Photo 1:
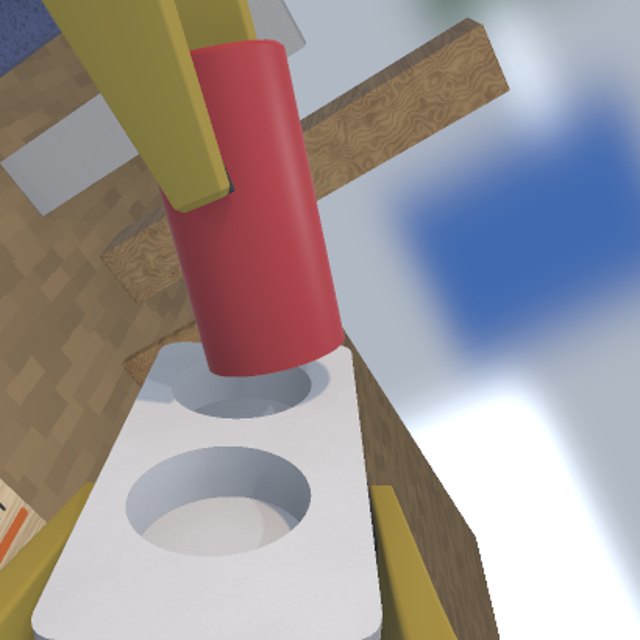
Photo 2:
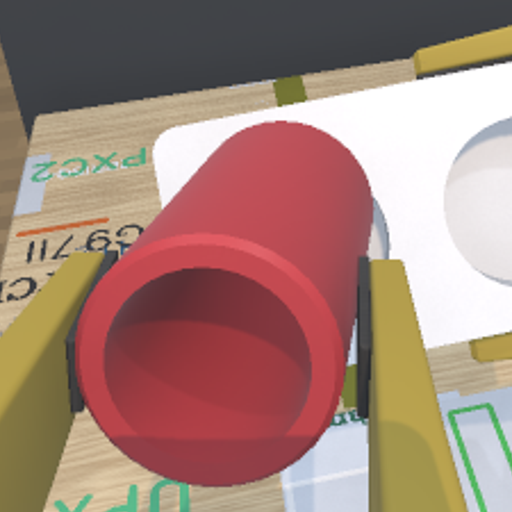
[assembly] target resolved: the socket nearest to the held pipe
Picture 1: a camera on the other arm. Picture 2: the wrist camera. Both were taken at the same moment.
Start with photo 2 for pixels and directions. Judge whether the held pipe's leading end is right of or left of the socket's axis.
left
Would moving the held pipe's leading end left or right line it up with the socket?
right
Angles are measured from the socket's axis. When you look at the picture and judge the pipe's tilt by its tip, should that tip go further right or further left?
The tip should go further left.
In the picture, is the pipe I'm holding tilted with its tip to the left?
No
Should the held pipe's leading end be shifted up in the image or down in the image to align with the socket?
down
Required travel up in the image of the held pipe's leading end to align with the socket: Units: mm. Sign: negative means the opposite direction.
-8.6
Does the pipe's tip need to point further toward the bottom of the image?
Yes
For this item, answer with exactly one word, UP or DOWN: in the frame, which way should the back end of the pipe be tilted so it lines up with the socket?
UP
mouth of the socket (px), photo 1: [242, 384]
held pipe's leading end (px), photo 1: [276, 351]
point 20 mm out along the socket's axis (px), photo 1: [239, 314]
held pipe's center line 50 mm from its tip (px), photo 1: [229, 156]
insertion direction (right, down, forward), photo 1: [-0.02, 0.89, 0.45]
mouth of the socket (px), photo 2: [302, 247]
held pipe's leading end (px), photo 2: [283, 208]
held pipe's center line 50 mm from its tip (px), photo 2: [237, 303]
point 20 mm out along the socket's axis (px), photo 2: [298, 256]
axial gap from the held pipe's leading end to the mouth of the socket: 9.0 mm
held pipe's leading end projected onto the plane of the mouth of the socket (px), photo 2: [286, 206]
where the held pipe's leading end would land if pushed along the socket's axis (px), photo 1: [276, 381]
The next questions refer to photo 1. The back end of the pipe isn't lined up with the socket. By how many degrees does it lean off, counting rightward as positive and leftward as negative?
-12°
